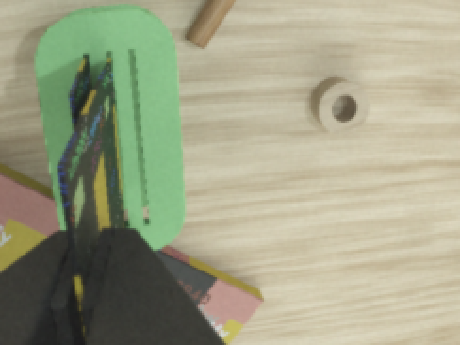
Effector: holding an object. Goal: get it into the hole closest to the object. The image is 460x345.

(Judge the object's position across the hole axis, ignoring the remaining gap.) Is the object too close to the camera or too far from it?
Too far
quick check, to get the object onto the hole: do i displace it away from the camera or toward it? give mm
toward the camera, 1.6 mm
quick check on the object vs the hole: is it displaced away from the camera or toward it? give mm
away from the camera, 1.6 mm
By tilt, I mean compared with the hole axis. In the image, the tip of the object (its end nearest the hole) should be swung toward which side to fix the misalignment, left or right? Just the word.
left
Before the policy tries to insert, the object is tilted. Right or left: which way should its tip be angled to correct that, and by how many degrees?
Left, 4 degrees
